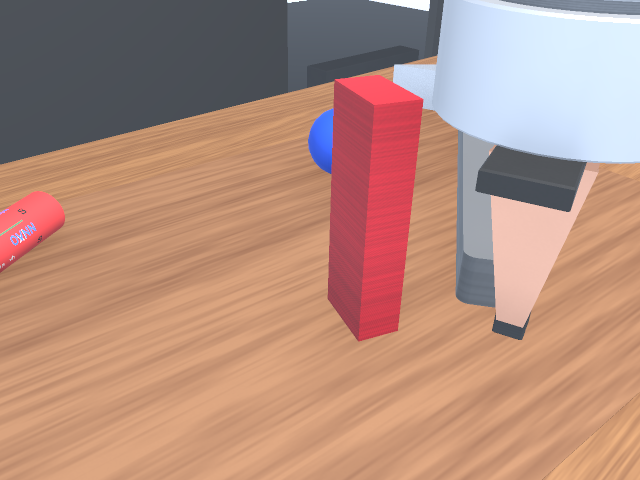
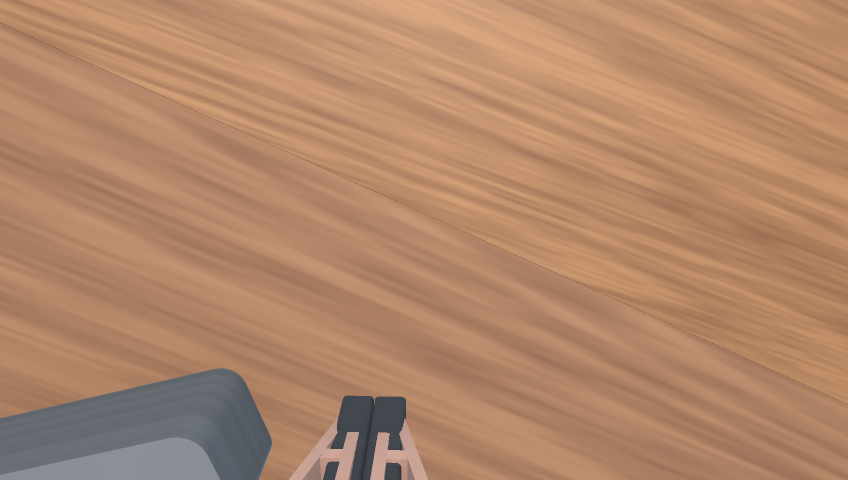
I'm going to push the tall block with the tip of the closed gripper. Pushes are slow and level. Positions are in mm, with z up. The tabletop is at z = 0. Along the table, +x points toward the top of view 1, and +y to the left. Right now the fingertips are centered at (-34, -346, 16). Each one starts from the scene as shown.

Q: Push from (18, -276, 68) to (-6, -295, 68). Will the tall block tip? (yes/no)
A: yes

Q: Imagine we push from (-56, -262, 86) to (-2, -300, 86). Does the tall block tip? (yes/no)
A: yes

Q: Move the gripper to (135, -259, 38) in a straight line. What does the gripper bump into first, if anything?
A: The tall block

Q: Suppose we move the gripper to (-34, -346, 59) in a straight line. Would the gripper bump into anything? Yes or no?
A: No
